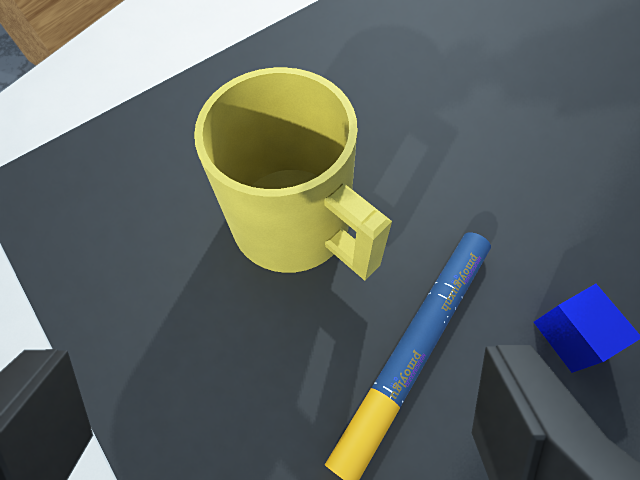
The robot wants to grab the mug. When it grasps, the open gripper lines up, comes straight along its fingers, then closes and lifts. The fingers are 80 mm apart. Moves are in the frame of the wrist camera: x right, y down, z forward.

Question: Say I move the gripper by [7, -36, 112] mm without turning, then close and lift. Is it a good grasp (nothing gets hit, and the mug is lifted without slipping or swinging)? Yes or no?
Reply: Yes
